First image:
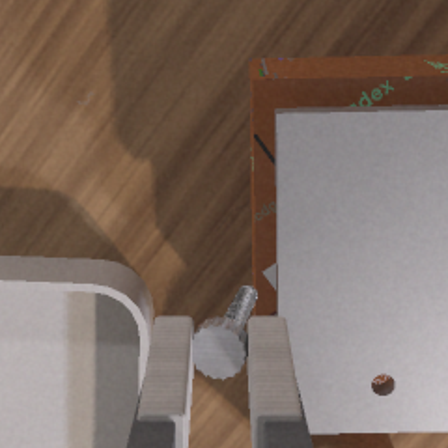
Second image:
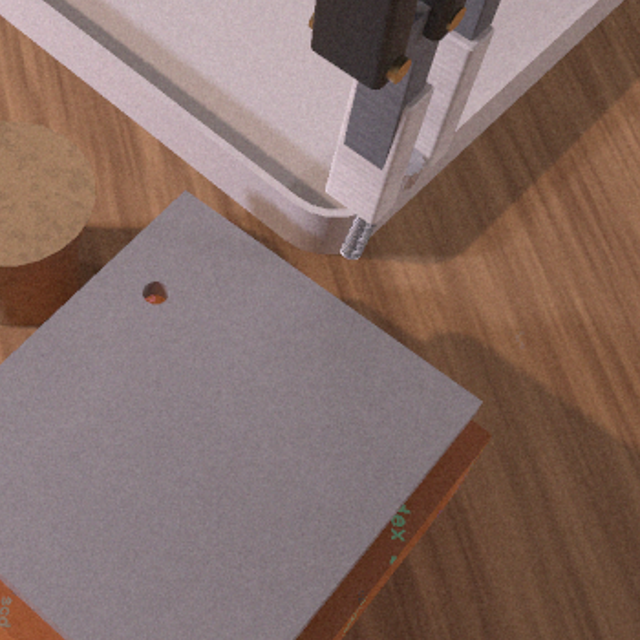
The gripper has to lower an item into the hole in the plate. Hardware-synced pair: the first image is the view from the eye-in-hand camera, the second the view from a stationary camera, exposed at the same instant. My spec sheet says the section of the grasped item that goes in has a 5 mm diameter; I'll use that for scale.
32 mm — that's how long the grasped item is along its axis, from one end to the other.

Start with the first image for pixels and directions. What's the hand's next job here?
Swing the item's tail end 12° right and 4° to the far side, pivoting on its tip. Shift the item 0.0280 m right and 0.0351 m to the far side. Then guide it straight in.
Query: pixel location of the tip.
(248, 294)
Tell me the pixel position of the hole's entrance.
(383, 385)
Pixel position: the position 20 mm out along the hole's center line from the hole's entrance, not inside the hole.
(398, 429)
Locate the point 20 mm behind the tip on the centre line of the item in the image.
(229, 329)
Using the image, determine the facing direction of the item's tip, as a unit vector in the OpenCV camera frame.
[0.23, -0.20, 0.95]
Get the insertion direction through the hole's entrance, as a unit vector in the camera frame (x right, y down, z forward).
[0.01, -0.23, 0.97]
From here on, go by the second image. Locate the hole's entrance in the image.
(155, 293)
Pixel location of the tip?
(350, 252)
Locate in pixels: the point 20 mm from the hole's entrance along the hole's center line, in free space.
(157, 246)
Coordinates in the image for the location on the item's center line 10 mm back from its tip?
(364, 223)
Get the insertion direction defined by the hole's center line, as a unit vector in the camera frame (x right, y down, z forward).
[-0.02, 0.53, 0.85]
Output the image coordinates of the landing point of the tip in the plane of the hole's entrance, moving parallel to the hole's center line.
(345, 269)
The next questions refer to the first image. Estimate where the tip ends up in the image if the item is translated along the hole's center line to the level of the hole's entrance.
(247, 282)
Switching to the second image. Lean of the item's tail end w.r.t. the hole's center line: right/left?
right
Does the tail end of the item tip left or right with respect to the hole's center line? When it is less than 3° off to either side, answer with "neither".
right
